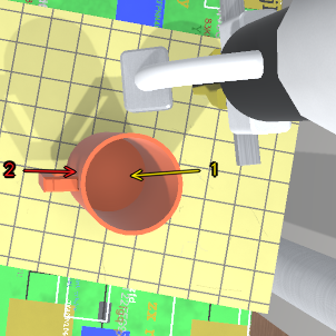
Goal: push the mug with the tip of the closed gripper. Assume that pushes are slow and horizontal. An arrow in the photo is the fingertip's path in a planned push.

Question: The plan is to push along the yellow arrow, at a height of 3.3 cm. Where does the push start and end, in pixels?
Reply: From [198, 170] to [132, 175]

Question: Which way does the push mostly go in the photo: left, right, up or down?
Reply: left

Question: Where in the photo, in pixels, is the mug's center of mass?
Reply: [109, 177]

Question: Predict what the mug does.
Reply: It slides along with almost no turn.
